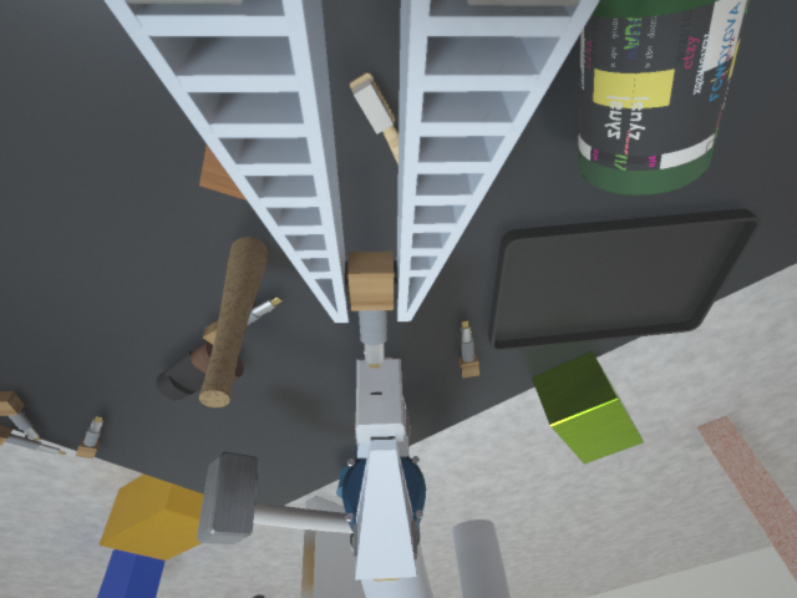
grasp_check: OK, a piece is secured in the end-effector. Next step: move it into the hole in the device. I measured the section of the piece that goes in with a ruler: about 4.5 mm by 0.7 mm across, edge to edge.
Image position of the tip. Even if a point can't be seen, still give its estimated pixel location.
(374, 367)

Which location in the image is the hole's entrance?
(376, 393)

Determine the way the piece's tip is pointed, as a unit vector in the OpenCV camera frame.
[-0.02, 0.63, 0.77]

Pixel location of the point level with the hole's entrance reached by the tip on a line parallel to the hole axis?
(375, 381)

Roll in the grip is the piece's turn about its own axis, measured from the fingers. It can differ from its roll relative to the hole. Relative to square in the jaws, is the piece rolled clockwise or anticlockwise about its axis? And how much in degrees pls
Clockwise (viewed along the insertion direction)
Hard to tell from this view: probably between 4° clockwise and 26° anticlockwise. I'd look again from closer, or from another side.

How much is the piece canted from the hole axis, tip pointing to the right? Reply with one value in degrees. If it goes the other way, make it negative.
0

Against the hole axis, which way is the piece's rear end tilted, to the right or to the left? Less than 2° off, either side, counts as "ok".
ok

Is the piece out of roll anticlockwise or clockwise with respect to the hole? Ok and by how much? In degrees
Unclear from this view: probably between 18° clockwise and 12° anticlockwise. I'd look again from closer, or from another side.

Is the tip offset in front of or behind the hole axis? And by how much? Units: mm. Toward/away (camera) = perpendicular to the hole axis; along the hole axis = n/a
behind, 6 mm

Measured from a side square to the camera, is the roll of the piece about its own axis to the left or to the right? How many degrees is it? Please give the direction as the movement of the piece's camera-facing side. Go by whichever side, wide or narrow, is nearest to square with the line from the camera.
Unclear from this view: probably between 7° left and 24° right. I'd look again from closer, or from another side.
